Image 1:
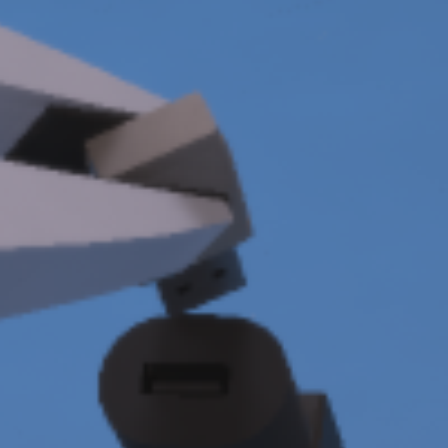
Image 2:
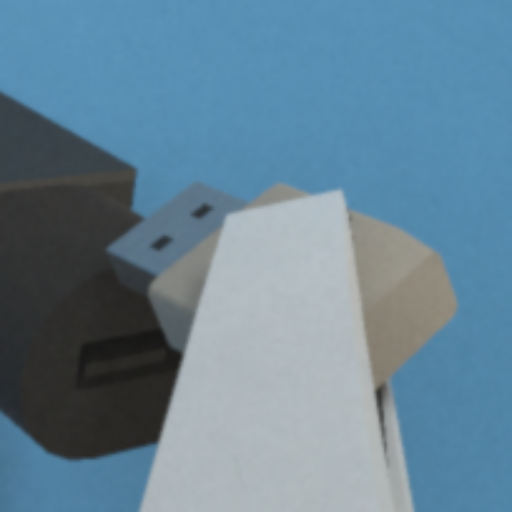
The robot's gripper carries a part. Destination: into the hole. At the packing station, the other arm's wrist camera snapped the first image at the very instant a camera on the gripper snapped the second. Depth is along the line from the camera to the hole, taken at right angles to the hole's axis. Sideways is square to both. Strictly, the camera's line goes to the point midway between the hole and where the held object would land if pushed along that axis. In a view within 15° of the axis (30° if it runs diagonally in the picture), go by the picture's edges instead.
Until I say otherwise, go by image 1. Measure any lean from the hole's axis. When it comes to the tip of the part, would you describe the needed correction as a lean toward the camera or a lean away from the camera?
Away
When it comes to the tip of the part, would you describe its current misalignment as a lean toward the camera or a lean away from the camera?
Toward
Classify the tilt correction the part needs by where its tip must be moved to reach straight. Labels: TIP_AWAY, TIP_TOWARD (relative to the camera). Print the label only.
TIP_AWAY
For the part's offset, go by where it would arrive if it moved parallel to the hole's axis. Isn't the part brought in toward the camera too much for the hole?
No
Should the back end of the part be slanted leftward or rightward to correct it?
It should be slanted leftward.
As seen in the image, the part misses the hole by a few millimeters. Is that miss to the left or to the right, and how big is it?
To the right, 7.1 mm
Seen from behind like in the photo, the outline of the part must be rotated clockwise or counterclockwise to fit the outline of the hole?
clockwise
